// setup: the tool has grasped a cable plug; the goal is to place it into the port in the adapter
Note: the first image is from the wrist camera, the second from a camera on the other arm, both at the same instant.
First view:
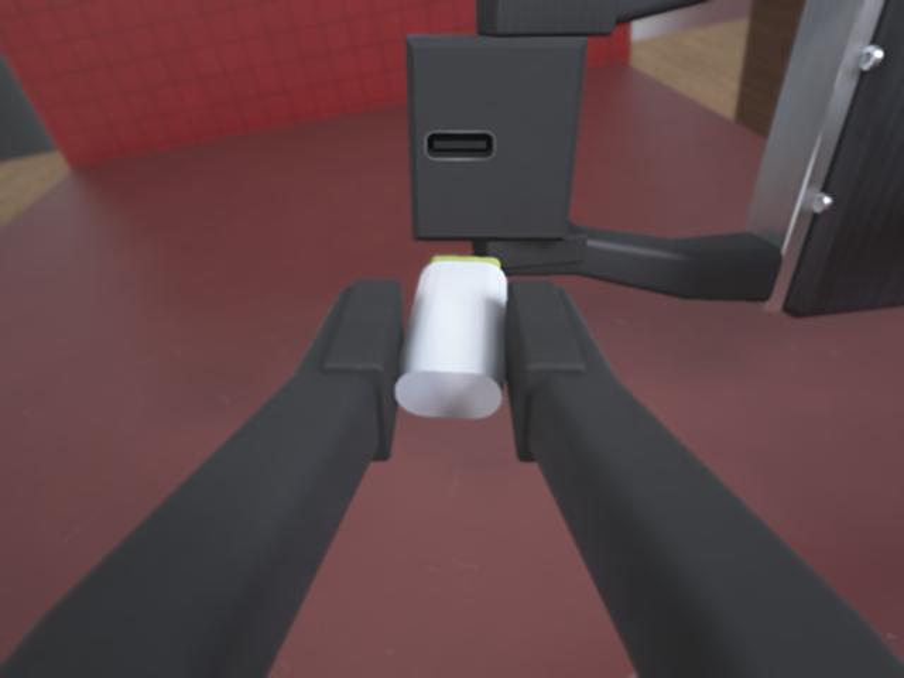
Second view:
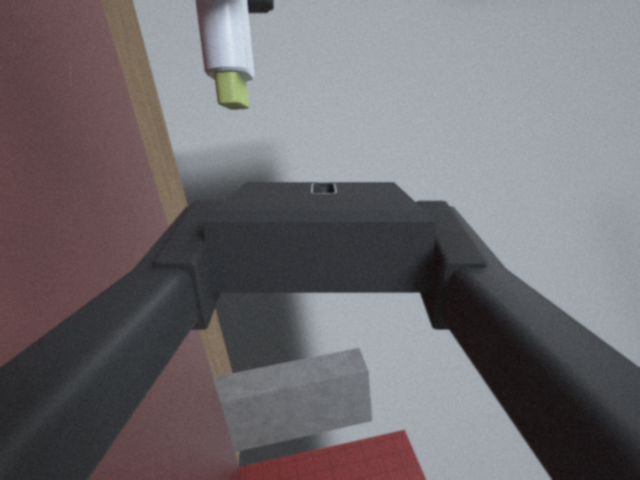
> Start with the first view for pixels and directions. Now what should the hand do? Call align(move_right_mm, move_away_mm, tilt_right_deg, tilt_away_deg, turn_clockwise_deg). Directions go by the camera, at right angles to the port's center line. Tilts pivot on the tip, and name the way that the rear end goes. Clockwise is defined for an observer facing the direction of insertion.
align(-0.1, -20.6, 5, -4, 0)
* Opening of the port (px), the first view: [459, 145]
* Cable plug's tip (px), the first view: [465, 267]
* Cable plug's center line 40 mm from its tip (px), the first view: [448, 390]
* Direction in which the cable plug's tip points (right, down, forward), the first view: [0.08, -0.56, 0.82]
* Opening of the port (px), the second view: [323, 188]
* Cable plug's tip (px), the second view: [234, 106]
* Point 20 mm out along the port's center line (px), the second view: [324, 102]
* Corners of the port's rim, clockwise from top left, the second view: [313, 183], [333, 183], [335, 193], [312, 193]
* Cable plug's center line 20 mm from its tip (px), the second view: [223, 10]
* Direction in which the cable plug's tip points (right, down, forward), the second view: [0.07, 0.97, 0.23]
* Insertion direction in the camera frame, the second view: [0.00, 0.95, 0.30]
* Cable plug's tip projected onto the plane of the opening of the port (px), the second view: [239, 188]
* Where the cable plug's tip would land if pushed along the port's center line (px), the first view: [464, 235]
